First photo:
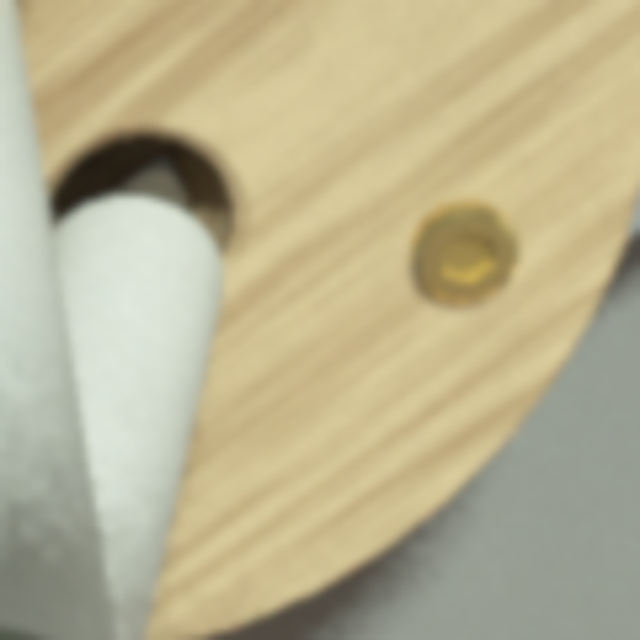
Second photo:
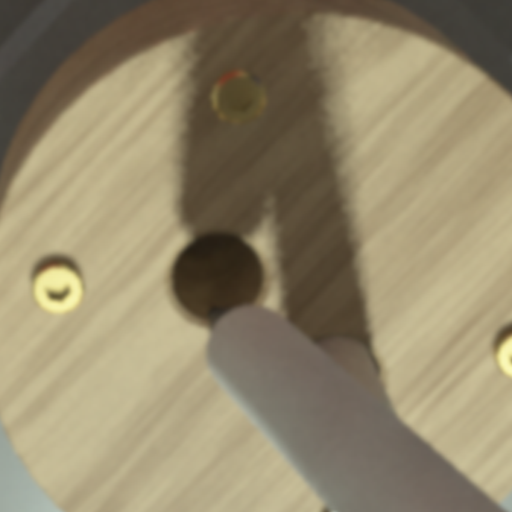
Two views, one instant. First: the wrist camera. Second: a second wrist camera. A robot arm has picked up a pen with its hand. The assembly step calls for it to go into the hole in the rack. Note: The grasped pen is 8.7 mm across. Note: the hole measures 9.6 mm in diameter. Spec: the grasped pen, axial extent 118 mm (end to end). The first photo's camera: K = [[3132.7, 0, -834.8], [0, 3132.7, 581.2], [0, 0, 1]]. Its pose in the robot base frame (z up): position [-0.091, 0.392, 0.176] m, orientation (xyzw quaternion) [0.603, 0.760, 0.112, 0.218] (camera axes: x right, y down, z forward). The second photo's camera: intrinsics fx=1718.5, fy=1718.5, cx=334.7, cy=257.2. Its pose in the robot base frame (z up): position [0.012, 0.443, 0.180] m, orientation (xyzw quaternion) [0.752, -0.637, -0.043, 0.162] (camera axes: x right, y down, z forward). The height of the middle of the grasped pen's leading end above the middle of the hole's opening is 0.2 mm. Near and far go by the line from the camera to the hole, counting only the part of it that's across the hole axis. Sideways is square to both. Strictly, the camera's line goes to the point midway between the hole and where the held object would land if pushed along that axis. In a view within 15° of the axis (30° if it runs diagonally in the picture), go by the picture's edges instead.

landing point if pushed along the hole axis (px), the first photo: x=162, y=164
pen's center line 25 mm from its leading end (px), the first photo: x=103, y=370
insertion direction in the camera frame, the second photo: [-0.14, -0.30, 0.94]
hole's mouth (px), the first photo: x=140, y=225
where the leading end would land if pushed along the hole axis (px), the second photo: x=211, y=310
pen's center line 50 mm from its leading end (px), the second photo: x=374, y=472
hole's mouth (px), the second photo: x=218, y=279
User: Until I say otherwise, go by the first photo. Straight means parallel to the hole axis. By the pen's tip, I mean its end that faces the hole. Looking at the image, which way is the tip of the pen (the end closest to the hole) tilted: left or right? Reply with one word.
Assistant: right
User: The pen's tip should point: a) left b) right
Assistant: a
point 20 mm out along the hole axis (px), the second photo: x=235, y=347
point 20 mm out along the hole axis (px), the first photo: x=173, y=367
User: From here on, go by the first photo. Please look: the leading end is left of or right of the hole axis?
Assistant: right
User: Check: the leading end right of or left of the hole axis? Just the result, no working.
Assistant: right
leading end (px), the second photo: x=212, y=311
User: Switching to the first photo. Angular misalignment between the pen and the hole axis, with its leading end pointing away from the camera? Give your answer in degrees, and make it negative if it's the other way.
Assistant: -1
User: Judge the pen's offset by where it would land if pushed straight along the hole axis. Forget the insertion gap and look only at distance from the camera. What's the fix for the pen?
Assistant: Move it away from the camera.
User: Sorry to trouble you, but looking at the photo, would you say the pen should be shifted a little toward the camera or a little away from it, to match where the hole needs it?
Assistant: away
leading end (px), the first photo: x=163, y=166
